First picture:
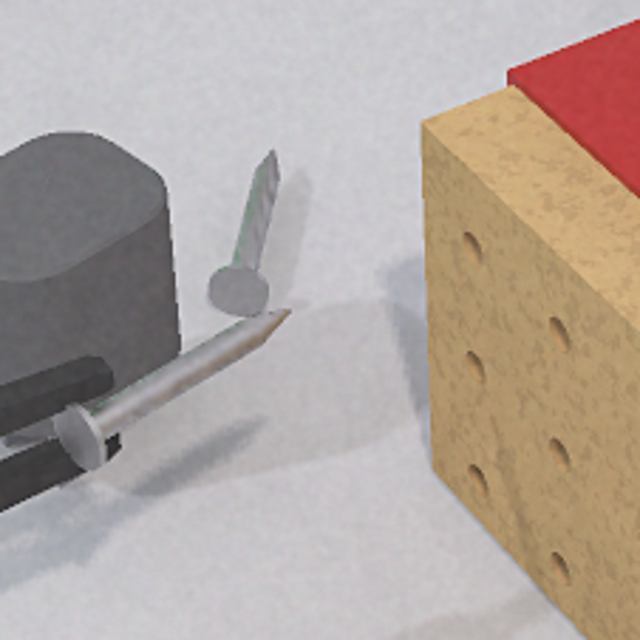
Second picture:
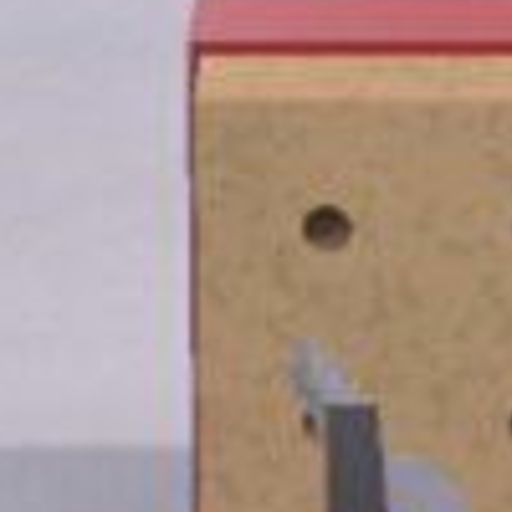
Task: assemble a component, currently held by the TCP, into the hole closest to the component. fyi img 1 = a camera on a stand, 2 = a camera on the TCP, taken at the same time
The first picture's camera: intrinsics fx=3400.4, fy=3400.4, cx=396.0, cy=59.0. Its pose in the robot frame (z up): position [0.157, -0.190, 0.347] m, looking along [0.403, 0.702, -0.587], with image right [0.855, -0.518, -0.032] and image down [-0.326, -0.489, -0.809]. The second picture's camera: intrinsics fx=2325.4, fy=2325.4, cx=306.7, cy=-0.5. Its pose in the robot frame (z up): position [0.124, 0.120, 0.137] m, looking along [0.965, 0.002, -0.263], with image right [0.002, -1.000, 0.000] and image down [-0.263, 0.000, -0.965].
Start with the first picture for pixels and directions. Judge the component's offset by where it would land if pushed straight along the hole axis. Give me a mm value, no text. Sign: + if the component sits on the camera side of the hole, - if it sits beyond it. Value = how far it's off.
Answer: -2
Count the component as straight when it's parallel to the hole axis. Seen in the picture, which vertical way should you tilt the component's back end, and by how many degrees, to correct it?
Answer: Up, 7°
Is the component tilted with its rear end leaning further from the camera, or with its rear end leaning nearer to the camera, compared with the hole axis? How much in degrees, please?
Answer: Nearer, 10 degrees
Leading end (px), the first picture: [289, 310]
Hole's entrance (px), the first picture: [473, 249]
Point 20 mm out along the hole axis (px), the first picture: [347, 301]
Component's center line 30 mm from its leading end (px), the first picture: [117, 413]
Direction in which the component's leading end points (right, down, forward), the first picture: [0.73, -0.40, 0.56]
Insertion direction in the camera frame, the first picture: [0.85, -0.33, 0.40]
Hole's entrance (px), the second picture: [327, 229]
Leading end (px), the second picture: [298, 339]
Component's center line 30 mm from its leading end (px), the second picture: [379, 483]
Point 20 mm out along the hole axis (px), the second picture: [328, 307]
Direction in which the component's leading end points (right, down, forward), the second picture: [-0.21, -0.23, 0.95]
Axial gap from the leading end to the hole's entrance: 27 mm
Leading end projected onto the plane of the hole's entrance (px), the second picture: [300, 230]
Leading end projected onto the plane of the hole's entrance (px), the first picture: [462, 239]
